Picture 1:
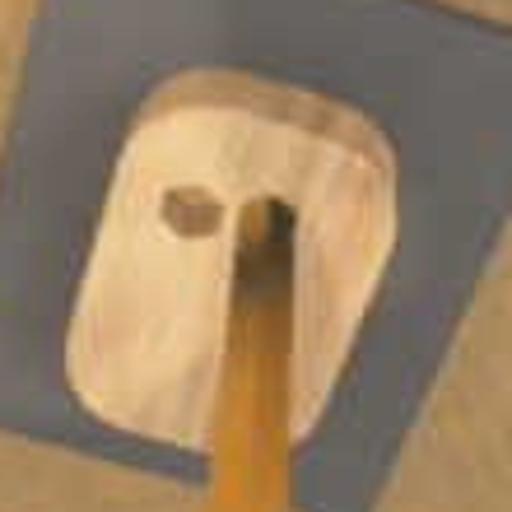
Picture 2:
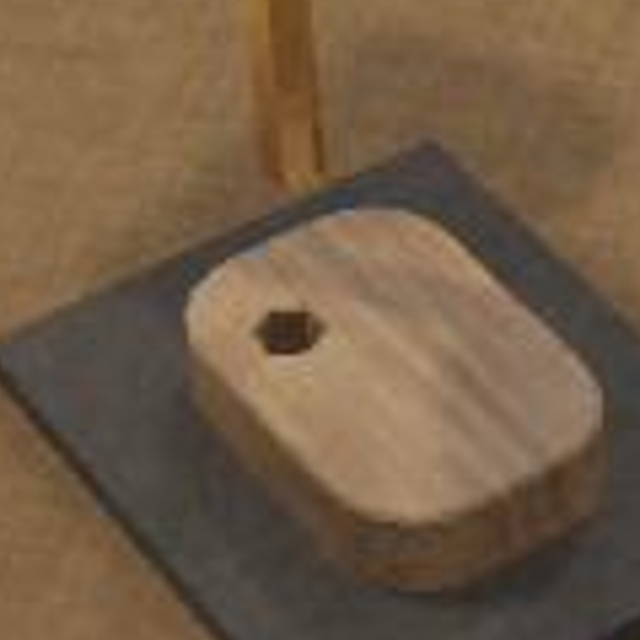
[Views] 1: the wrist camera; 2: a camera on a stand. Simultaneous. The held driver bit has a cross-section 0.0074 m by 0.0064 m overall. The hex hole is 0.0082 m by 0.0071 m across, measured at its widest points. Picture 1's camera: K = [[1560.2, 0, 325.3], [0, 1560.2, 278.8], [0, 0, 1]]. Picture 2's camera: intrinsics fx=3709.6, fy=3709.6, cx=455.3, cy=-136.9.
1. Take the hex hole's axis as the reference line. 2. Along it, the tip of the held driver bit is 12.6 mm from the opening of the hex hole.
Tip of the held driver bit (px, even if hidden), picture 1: (267, 220)
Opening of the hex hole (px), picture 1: (190, 214)
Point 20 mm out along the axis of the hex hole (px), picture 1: (169, 307)
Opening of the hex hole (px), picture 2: (288, 329)
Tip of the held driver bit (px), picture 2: (293, 173)
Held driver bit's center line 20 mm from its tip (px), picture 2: (280, 27)
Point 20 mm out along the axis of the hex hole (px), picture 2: (279, 195)
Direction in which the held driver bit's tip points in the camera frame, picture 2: [0.05, 0.85, 0.52]
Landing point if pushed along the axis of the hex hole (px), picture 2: (299, 256)
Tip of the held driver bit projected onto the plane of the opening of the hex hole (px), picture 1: (275, 165)

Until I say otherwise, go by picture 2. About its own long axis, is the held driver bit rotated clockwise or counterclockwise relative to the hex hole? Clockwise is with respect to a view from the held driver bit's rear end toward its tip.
Counterclockwise

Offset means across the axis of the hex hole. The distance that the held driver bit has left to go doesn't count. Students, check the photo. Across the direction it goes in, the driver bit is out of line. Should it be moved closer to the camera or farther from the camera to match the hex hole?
Closer

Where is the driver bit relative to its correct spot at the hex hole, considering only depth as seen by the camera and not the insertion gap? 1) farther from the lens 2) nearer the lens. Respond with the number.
1

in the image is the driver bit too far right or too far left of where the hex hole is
too far right

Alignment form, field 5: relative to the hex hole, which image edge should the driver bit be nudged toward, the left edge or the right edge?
Left edge

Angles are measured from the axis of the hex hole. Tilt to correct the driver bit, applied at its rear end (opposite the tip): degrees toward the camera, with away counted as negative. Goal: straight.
4°
